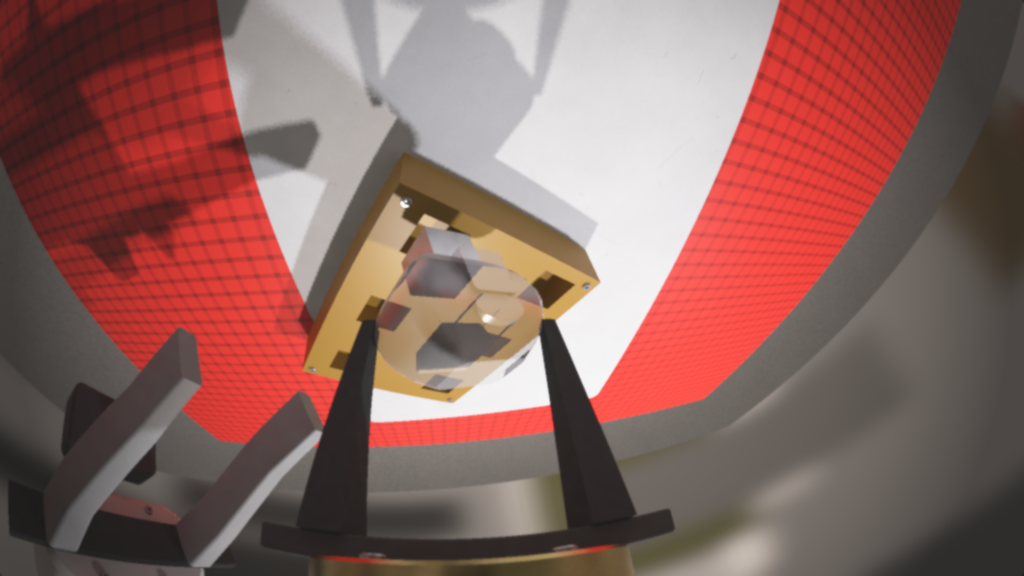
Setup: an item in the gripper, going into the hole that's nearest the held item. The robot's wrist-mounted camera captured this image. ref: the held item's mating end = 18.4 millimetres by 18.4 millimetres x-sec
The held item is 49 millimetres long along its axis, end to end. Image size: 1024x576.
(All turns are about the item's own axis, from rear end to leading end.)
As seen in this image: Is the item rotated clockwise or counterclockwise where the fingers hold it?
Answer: clockwise
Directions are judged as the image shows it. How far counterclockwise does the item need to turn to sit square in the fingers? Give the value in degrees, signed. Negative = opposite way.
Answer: +32.1
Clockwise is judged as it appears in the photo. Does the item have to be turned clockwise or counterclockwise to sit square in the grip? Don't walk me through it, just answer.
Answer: counterclockwise
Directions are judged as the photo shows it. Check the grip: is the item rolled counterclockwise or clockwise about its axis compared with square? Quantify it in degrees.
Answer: 32.1° clockwise
